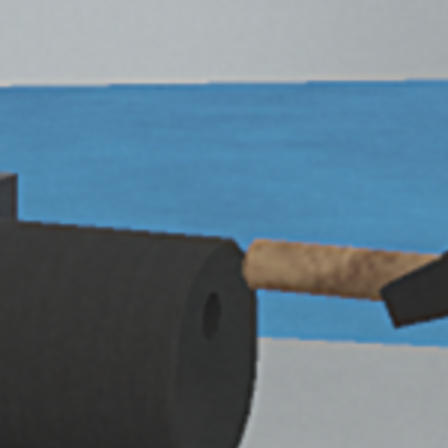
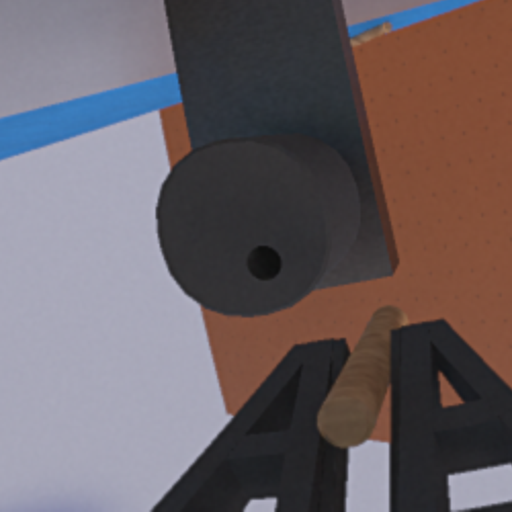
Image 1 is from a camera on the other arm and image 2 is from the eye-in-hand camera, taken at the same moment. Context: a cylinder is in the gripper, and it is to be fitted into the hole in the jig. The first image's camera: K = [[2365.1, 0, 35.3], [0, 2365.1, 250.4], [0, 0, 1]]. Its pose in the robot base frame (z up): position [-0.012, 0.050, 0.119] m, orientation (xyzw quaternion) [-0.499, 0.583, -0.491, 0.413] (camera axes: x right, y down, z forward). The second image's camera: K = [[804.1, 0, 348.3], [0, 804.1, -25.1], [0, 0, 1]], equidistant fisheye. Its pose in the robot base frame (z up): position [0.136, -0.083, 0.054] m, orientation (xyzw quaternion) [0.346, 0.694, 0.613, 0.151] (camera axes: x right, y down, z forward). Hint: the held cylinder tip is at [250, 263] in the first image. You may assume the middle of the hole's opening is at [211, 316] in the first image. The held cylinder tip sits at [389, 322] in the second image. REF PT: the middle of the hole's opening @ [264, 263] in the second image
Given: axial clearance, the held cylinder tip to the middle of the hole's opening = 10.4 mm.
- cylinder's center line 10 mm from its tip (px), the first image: [350, 272]
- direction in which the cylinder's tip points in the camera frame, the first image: [-0.91, -0.09, 0.41]
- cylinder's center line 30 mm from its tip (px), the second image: [356, 398]
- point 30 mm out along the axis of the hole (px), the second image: [195, 309]
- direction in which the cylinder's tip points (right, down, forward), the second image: [0.15, 0.18, 0.97]
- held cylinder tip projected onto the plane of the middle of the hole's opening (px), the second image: [397, 304]
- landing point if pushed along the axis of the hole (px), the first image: [150, 254]

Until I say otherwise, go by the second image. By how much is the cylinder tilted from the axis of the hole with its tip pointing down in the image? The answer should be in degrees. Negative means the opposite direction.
+0.4

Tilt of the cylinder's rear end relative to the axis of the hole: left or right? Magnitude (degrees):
left, 0.1°

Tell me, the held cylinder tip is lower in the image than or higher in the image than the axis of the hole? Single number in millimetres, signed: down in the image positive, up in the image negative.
+5.5

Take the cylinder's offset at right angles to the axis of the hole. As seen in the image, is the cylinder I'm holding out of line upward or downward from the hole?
downward

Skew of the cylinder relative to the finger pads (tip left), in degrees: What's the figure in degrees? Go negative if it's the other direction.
0.0
